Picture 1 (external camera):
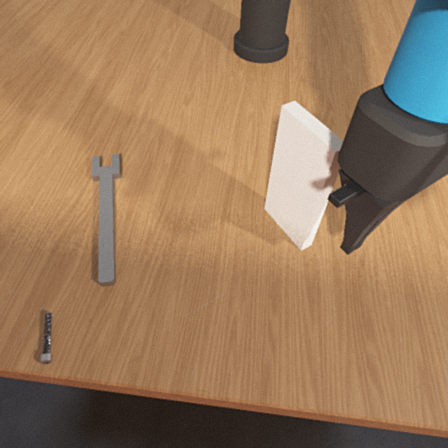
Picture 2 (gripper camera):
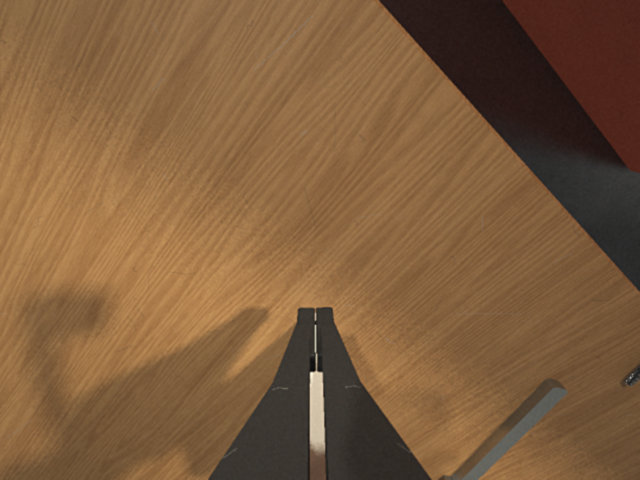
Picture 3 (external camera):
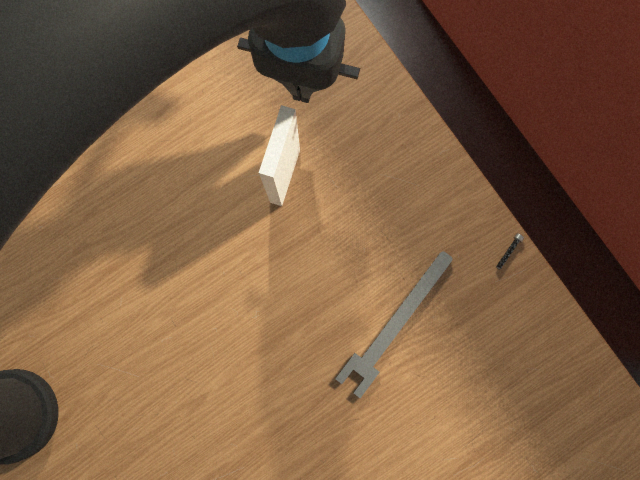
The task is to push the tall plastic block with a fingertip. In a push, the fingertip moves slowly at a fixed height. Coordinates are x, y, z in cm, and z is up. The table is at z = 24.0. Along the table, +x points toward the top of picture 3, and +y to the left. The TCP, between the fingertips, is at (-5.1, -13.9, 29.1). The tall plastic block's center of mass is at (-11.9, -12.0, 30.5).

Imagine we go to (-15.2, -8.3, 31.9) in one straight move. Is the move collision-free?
No
